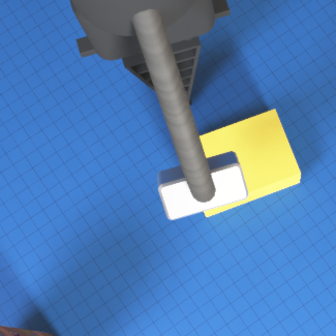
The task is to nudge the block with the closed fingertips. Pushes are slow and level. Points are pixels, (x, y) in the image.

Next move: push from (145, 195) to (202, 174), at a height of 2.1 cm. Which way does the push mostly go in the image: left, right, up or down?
right

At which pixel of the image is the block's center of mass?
(240, 163)

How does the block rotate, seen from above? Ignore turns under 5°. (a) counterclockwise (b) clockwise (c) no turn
c
